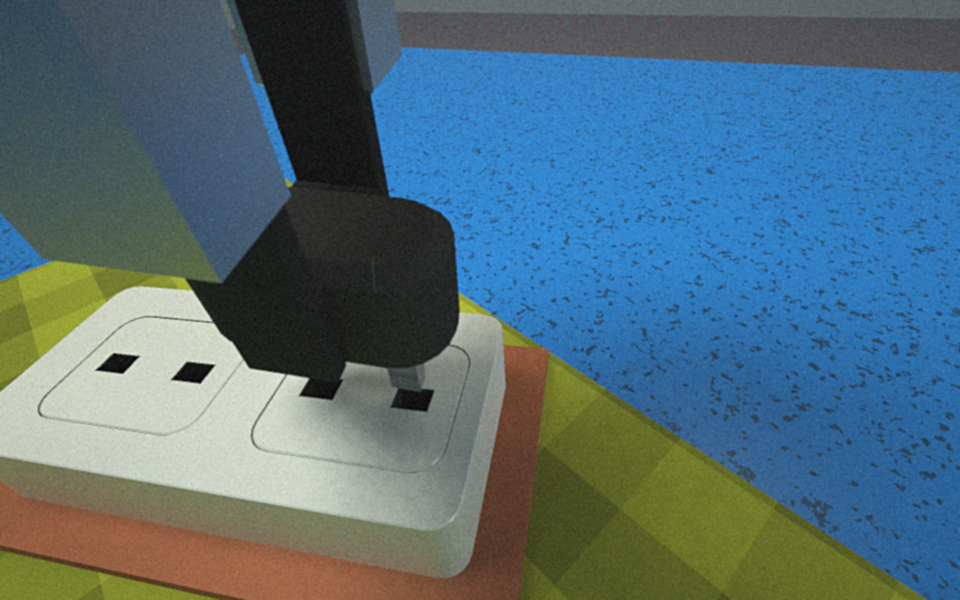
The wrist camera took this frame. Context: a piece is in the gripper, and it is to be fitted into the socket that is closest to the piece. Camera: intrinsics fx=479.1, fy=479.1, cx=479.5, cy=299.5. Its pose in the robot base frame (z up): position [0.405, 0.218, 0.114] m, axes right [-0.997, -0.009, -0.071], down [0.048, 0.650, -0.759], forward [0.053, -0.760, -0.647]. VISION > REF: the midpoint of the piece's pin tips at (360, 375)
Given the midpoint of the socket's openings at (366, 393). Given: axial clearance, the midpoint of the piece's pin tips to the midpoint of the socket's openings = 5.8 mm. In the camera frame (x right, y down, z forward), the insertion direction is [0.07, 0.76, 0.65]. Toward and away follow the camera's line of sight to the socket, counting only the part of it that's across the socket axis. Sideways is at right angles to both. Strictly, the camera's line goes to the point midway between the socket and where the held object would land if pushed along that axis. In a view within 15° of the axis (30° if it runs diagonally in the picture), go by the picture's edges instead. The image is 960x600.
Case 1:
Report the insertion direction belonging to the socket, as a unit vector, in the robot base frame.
[0.00, 0.00, -1.00]
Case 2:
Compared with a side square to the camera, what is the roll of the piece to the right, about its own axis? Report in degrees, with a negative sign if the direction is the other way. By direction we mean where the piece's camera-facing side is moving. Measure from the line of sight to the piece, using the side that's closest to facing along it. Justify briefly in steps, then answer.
Across its bottom, its midline runs from (300, 365) to (423, 385)
Square to the camera, that would run from (294, 399) to (422, 352)
So it's rolled about 36° to the left
=> -36
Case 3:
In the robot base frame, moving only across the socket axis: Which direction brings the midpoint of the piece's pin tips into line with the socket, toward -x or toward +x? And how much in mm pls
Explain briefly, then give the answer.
Move to the right ≈ -0.2 mm, along [-0.90, -0.43, 0.00]
Move away from the viewer ≈ -0.3 mm, along [0.43, -0.90, 0.00]
x: -0.2 × -0.9 + -0.3 × 0.43 = 0.1 mm
=> 0.1 mm +x
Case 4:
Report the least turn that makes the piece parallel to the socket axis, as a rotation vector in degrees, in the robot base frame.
[6, 3, 0]
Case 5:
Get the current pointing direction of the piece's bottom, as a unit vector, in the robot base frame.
[0.05, -0.11, -0.99]
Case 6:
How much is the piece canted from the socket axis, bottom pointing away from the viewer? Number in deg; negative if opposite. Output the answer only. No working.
7
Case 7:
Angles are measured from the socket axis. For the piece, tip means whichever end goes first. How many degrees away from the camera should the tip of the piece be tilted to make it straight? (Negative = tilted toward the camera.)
-7°
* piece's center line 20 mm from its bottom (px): (339, 313)
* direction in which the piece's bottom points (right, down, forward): [0.02, 0.68, 0.73]
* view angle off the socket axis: 42°
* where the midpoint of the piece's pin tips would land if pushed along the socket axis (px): (366, 391)
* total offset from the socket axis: 0.3 mm
